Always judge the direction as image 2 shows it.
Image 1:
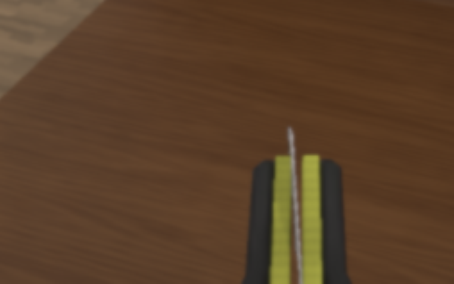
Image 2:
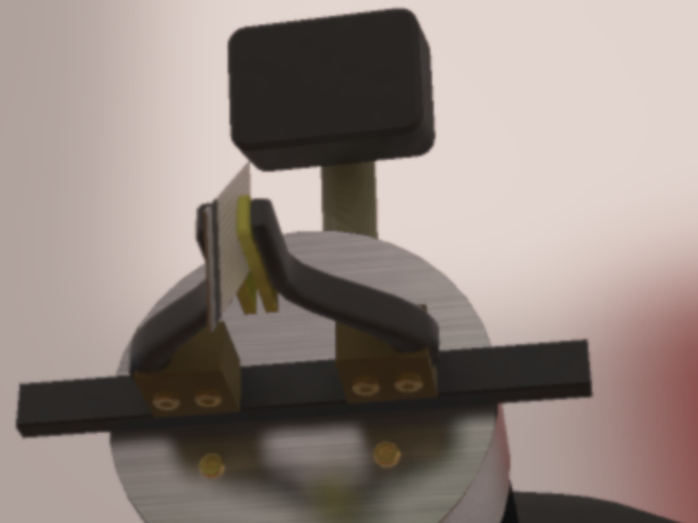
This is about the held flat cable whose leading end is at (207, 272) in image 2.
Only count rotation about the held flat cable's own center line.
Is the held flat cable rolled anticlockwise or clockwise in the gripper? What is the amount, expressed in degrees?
clockwise, 5 degrees
